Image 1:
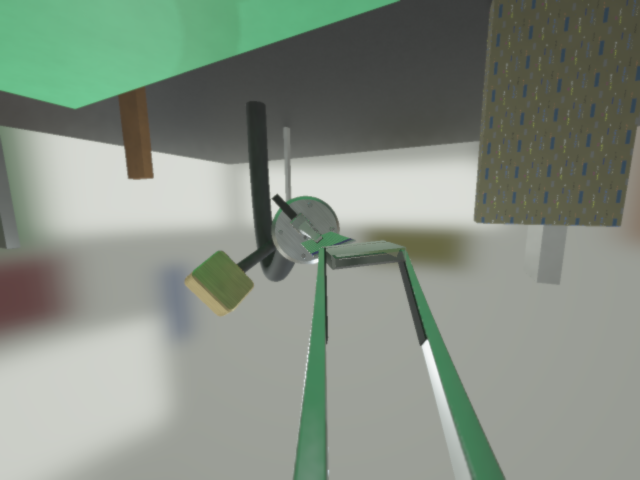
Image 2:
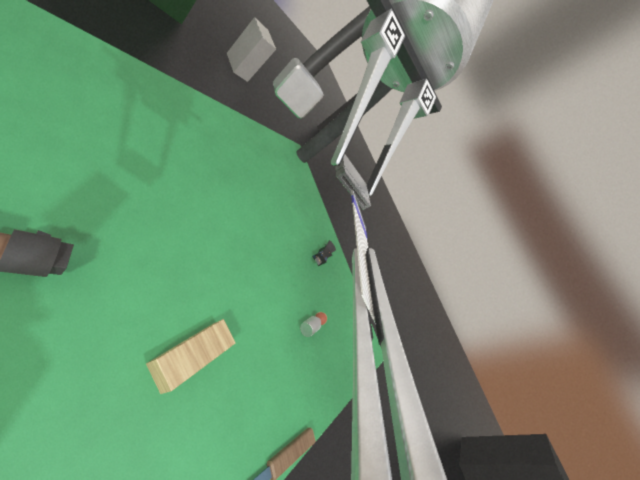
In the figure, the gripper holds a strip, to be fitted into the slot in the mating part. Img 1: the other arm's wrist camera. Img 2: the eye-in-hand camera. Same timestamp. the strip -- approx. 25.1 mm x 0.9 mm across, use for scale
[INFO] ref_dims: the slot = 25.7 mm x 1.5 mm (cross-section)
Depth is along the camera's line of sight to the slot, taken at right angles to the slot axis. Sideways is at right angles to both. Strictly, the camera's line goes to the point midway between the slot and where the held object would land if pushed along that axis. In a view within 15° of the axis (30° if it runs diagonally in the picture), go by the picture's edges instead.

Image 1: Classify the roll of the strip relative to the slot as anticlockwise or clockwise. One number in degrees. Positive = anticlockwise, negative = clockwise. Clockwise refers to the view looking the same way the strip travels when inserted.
-15
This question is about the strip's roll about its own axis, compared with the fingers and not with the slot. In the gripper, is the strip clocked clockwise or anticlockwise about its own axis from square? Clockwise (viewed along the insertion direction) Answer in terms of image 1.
anticlockwise
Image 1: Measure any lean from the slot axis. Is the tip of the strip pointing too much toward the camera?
No
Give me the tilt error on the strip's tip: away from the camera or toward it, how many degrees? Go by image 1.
Away from the camera, 2°
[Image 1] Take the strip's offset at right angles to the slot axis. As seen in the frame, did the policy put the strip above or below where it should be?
Below
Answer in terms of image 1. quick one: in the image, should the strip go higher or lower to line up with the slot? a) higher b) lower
a
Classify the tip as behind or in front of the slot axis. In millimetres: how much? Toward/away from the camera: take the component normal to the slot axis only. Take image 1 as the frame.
in front, 1.8 mm
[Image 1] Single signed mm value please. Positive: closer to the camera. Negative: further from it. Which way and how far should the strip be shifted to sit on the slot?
-1.8
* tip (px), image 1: (335, 248)
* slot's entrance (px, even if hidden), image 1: (353, 249)
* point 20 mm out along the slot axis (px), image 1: (342, 243)
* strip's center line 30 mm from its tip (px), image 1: (323, 242)
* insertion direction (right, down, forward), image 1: [0.15, 0.12, -0.98]
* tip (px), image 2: (358, 209)
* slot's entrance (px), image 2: (354, 192)
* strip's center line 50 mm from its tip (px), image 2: (368, 294)
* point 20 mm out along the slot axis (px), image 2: (358, 215)
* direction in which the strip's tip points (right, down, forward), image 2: [0.03, -0.71, 0.70]
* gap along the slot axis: 20.9 mm
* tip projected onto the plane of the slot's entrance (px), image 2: (354, 185)
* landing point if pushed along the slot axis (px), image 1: (345, 255)
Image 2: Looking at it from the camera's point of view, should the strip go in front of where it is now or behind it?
behind
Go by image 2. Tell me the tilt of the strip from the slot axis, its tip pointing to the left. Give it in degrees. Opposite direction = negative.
-1
